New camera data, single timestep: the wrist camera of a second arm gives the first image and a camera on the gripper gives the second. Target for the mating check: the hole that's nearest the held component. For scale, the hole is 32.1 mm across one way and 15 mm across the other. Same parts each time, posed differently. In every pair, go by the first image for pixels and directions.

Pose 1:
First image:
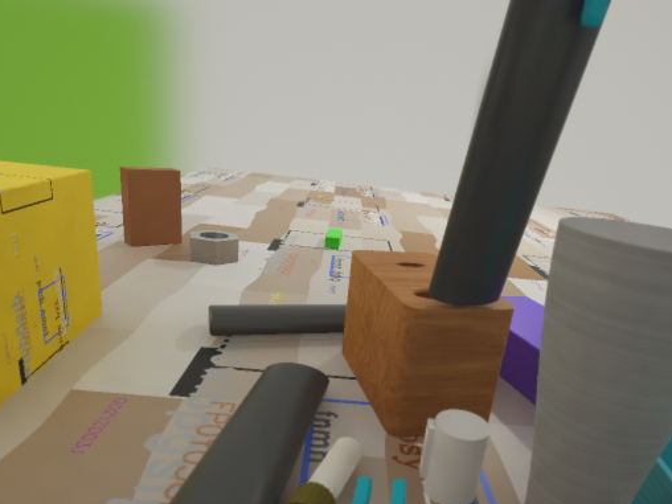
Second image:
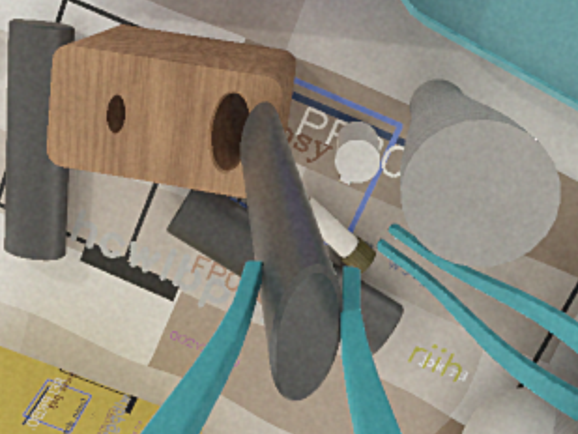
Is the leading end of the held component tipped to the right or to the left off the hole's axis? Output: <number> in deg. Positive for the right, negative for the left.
-6.4
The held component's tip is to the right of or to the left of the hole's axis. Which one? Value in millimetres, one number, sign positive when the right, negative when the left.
6.0
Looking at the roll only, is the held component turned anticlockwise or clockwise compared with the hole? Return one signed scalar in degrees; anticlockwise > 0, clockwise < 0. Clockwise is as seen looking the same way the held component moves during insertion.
-0.8
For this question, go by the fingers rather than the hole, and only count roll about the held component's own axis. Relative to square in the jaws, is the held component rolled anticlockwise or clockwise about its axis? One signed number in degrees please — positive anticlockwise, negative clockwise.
-8.1
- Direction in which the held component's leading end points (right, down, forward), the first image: [-0.18, 0.82, 0.54]

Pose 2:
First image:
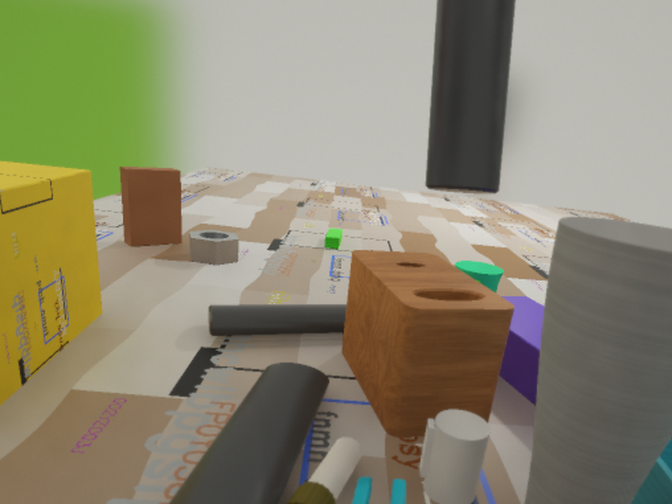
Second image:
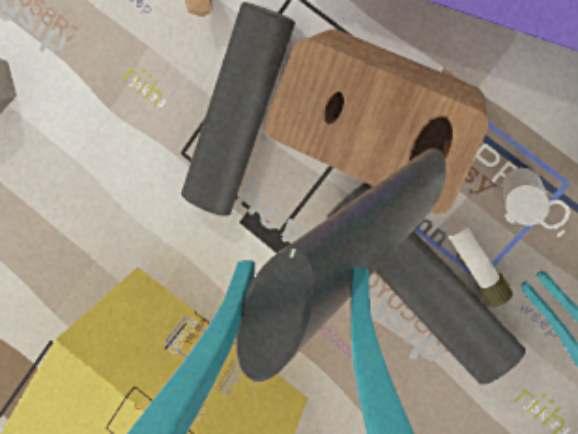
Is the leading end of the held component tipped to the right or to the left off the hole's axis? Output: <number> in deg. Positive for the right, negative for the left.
5.8
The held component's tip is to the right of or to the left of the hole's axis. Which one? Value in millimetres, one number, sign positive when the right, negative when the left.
-1.9
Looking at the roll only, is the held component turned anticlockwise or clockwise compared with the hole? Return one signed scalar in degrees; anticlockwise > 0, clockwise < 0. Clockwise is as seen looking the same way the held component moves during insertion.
-0.5
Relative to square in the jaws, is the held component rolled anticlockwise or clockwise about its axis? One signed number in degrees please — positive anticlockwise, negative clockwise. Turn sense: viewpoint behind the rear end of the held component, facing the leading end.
-21.3
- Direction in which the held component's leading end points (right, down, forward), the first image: [-0.05, 0.98, 0.17]
